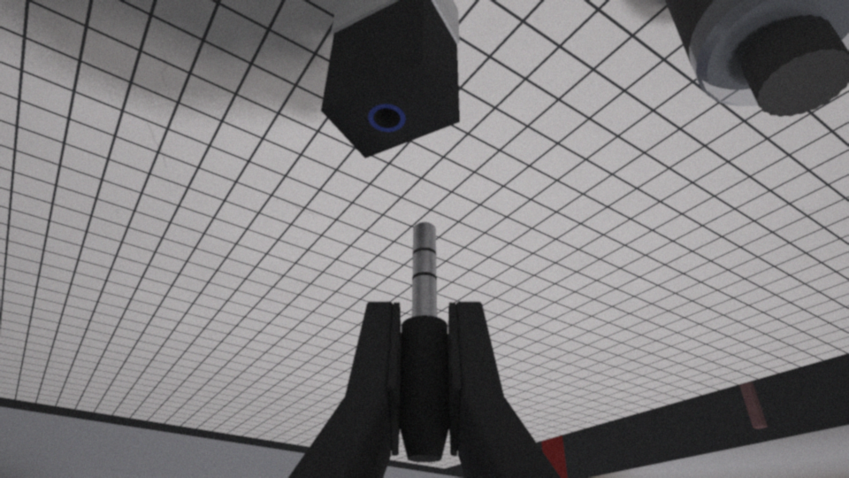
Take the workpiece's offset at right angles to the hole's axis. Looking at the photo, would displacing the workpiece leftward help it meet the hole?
Yes
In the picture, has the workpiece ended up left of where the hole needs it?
No
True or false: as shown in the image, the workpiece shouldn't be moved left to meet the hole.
False
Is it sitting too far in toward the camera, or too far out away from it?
Too far out away from it
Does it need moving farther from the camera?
No.
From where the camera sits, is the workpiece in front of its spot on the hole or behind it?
behind
